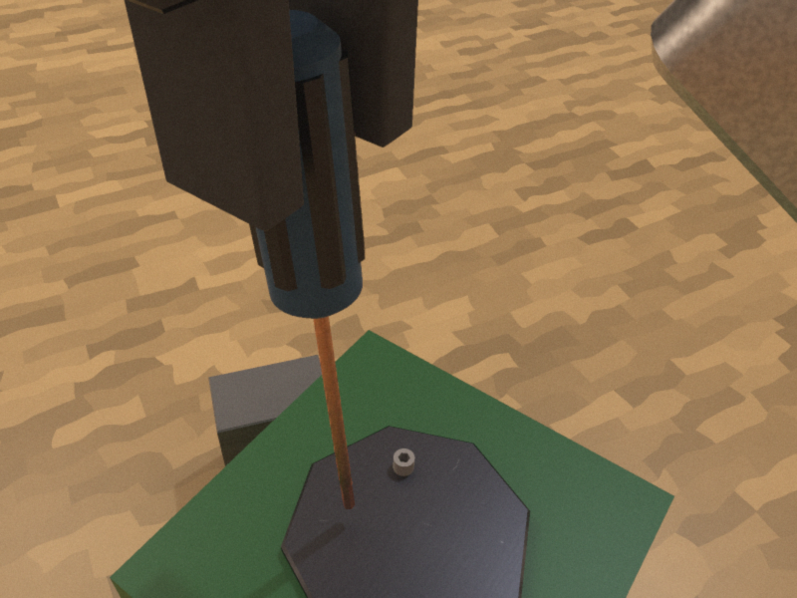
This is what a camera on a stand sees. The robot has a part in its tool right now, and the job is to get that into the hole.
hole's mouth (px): [404, 457]
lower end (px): [349, 505]
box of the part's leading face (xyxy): [343, 500, 354, 509]
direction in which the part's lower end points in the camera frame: [0.04, 0.75, 0.66]
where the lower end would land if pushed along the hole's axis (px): [349, 509]
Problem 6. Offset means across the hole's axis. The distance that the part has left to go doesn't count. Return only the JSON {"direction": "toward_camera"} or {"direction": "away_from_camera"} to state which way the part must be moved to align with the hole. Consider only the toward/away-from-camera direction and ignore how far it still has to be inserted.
{"direction": "away_from_camera"}
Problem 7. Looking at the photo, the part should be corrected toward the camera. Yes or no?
No
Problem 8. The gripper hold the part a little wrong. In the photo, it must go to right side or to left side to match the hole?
Right side
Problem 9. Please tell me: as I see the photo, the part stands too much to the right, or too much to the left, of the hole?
Too much to the left
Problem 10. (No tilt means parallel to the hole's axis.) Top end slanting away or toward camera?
away
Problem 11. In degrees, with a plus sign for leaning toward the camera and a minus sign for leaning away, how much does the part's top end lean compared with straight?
-2°
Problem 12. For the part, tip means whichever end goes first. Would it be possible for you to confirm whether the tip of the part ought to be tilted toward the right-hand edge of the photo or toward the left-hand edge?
It ought to be tilted toward the left-hand edge.
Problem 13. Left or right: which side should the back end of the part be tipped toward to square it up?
Right
